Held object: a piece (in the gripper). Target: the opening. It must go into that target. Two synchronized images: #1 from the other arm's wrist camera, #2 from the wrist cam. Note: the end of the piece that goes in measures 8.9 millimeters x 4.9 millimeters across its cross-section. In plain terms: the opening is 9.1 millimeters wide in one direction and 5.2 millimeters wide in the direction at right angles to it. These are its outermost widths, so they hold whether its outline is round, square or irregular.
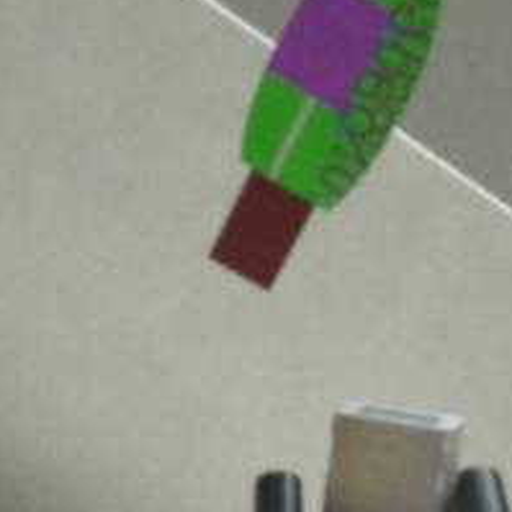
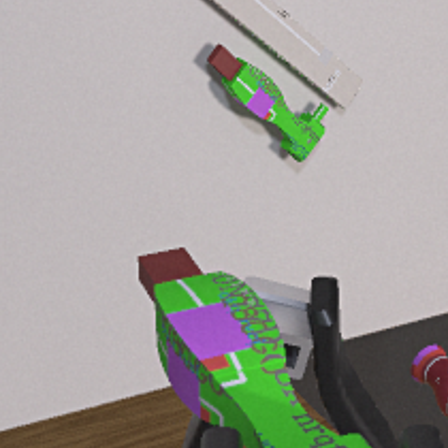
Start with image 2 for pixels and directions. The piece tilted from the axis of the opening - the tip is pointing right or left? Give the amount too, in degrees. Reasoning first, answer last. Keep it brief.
Tip at (160, 262)
50 mm back along its center line: (277, 433)
If it were straight, that would be at (141, 392)
The difference has a component of 136.5 px right
At about 6.84 px/mm, that's 136.5 / 6.84 = 20.0 mm
Its tail end leans asin(20.0 / 50) = 24° that way, so its tip points left
Final answer: left, 24°

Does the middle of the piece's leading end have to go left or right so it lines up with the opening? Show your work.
Tip at (160, 262), opening at (276, 353)
Gap along the axis ≈ 12.0 mm
Pushed straight in, it lands at (164, 240)
Its miss has a component of 113.4 px left
Scale that way ≈ 5.05 px/mm
Offset = 113.4 / 5.05 = 22.5 mm
Final answer: right

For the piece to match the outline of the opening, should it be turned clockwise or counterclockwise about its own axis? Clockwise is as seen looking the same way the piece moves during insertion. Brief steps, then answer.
Across its tip, its midline runs from (138, 267) to (182, 258)
Matched to the opening, that would run from (139, 261) to (182, 263)
So it's rolled about 15° counterclockwise
Final answer: clockwise

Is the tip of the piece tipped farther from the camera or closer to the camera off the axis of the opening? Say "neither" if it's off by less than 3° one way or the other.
closer

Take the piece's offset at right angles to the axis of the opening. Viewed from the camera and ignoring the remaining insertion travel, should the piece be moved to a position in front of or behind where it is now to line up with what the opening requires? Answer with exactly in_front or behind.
behind
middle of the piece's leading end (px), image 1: (241, 270)
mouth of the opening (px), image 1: (400, 414)
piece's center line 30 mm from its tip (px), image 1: (356, 49)
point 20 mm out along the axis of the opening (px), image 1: (423, 231)
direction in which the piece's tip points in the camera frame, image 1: [-0.48, 0.75, 0.46]
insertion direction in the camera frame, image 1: [-0.11, 0.95, 0.30]
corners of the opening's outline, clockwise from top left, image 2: (258, 336), (301, 347), (294, 369), (251, 359)
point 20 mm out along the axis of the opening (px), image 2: (280, 399)
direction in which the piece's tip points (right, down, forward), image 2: [-0.44, -0.65, 0.62]
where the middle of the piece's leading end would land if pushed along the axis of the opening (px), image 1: (232, 364)

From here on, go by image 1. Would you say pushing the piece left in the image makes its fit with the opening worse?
Yes

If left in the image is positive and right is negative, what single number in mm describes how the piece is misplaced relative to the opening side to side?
+20.8 mm
